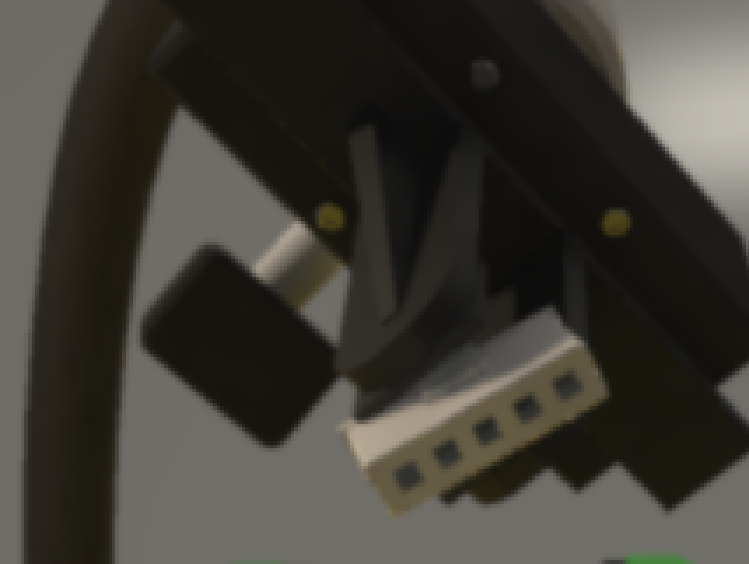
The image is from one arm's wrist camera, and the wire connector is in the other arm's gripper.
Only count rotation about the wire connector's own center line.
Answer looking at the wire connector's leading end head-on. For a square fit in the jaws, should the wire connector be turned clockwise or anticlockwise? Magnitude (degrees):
17° anticlockwise

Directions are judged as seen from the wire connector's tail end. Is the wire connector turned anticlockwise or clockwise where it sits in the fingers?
Anticlockwise
